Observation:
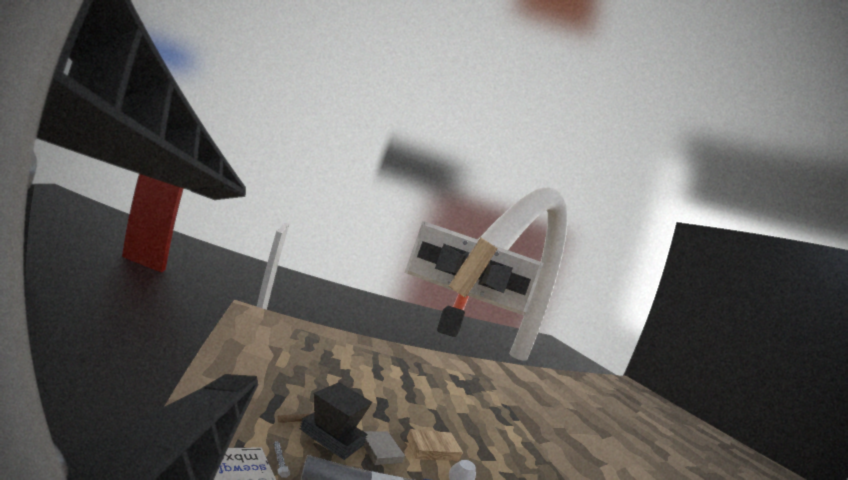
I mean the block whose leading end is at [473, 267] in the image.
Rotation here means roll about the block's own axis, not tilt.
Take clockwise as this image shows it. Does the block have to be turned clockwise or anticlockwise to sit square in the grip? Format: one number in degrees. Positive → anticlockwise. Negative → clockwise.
14
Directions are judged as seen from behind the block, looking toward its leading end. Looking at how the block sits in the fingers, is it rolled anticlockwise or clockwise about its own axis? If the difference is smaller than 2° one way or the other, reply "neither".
Anticlockwise
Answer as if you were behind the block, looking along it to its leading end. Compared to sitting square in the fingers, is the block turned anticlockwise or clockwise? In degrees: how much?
14° anticlockwise
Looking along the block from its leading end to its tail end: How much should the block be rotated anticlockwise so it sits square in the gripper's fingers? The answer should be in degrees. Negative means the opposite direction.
14
